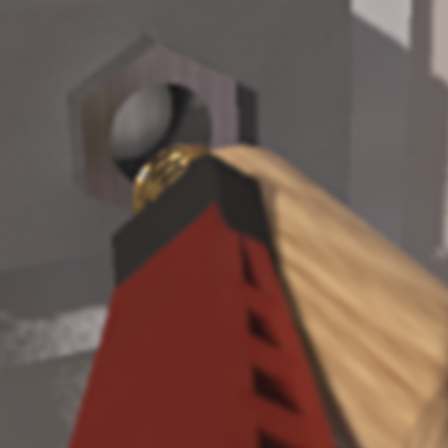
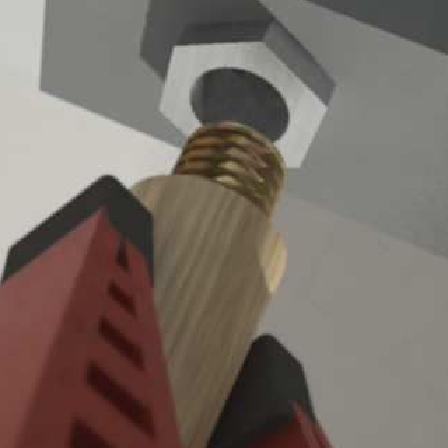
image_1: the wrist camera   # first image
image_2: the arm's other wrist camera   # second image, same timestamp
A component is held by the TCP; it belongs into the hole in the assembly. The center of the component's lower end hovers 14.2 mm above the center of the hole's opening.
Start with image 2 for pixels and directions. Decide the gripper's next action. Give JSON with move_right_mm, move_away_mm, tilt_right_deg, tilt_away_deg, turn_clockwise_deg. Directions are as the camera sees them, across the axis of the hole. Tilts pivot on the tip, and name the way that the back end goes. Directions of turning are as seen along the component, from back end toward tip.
{"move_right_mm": -3.0, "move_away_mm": 4.5, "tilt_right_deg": 0, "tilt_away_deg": 0, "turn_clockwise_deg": 0}
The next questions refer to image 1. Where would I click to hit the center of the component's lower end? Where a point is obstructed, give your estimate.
(181,195)
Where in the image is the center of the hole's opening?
(162,136)
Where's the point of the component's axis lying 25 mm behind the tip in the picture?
(263,260)
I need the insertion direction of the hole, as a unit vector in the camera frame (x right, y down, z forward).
[-0.28, -0.41, 0.87]
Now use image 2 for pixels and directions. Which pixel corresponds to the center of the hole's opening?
(238,108)
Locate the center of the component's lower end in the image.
(236,159)
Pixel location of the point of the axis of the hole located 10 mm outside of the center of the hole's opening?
(218,150)
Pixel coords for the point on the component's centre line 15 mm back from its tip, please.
(202,233)
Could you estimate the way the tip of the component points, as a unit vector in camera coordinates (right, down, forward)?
[0.37, -0.70, 0.61]
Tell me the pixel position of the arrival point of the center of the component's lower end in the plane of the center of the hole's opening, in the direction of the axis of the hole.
(264,98)
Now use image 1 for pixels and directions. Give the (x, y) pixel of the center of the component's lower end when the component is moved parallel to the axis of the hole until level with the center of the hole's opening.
(143,166)
